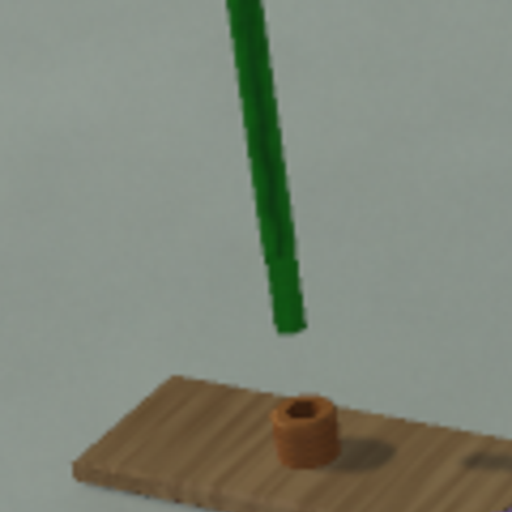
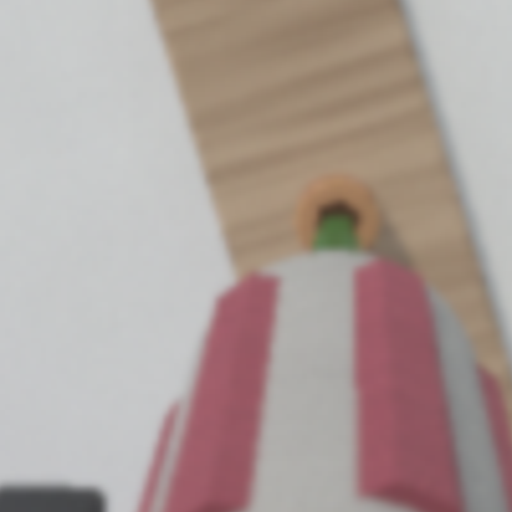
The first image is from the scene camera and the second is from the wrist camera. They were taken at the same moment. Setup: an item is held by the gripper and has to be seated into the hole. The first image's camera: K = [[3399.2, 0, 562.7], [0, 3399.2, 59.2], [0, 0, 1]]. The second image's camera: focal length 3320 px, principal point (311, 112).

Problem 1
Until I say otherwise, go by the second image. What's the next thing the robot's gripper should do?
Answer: Roll the item 18° counterclockwise, as seen from its rear end. Then slide it straight in.
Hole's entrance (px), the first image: (303, 409)
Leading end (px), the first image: (290, 329)
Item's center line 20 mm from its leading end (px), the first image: (268, 169)
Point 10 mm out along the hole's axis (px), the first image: (292, 332)
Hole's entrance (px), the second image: (337, 222)
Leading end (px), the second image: (337, 237)
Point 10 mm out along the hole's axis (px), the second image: (337, 238)
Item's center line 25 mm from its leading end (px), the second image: (336, 281)
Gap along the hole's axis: 10.5 mm
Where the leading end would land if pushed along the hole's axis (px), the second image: (337, 221)
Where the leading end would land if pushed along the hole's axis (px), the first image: (302, 409)
